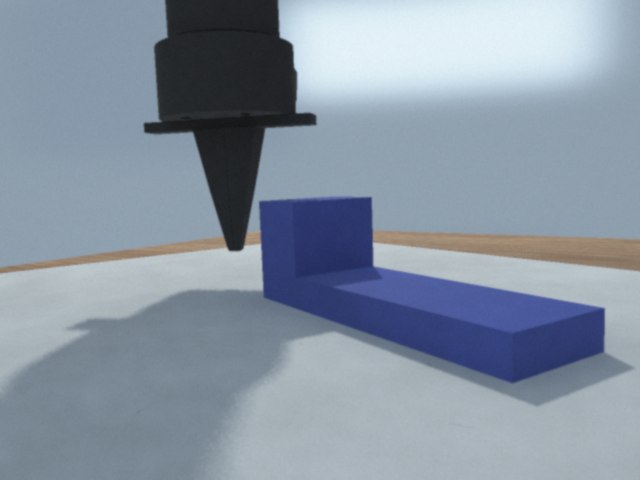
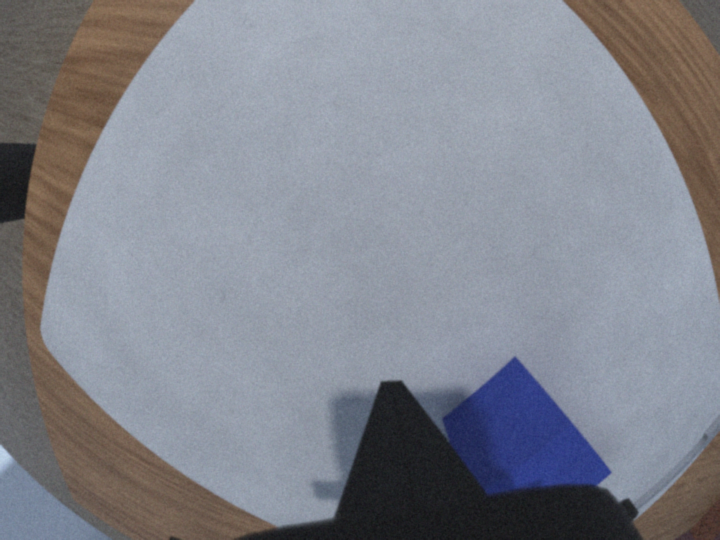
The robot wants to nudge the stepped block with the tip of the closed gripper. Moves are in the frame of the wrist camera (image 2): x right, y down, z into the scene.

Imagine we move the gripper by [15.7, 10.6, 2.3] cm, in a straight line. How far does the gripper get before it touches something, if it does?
About 3.4 cm

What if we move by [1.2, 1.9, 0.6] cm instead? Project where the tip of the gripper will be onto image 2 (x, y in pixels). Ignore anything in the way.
[416, 421]

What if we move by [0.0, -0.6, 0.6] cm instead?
[389, 365]

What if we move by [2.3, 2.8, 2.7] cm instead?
[431, 417]
